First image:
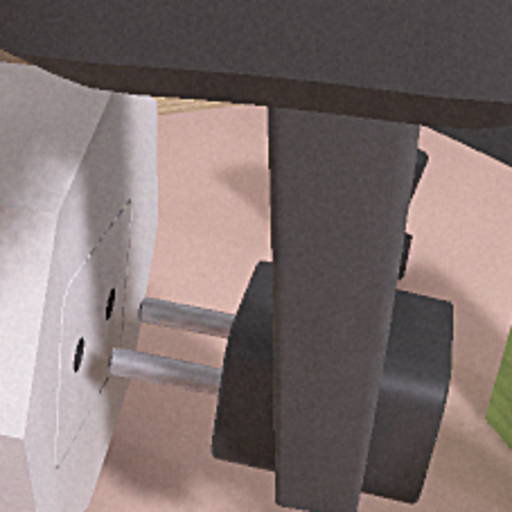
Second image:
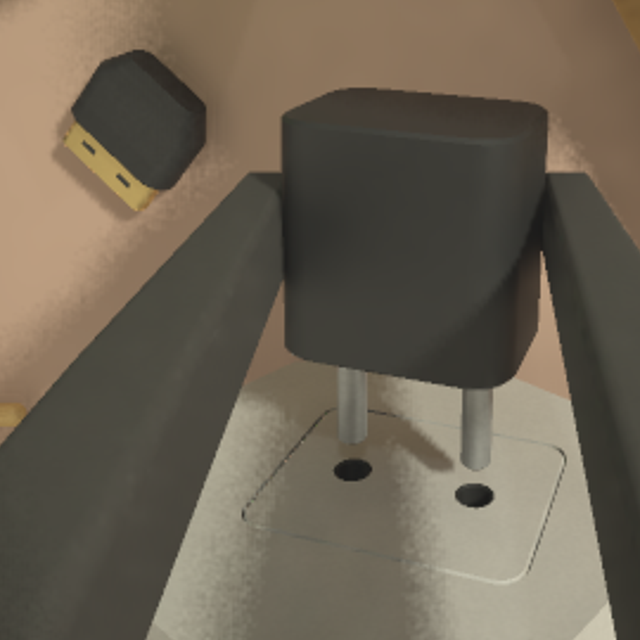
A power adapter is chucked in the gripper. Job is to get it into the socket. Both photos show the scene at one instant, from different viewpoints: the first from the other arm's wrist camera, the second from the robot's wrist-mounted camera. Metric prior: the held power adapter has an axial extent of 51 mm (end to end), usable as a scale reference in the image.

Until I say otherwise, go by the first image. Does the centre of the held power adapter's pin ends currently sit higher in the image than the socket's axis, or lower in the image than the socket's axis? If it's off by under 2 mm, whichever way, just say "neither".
neither
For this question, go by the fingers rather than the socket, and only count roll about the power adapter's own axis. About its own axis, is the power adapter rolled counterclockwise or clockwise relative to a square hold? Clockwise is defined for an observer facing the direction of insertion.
clockwise
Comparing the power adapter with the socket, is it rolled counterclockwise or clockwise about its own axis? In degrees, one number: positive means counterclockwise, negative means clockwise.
0.0
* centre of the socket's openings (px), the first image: (95, 328)
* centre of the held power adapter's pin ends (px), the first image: (126, 333)
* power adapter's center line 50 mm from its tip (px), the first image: (431, 399)
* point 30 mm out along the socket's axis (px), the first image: (276, 364)
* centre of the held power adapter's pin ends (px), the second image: (412, 450)
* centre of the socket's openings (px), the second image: (412, 482)
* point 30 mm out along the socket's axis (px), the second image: (414, 292)
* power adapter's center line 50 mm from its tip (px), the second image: (418, 116)
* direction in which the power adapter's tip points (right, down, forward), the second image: [-0.03, 0.97, 0.23]
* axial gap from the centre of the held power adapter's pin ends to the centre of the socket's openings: 5.3 mm
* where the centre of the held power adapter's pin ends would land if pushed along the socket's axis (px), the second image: (412, 482)
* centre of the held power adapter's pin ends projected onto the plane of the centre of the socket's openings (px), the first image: (95, 327)
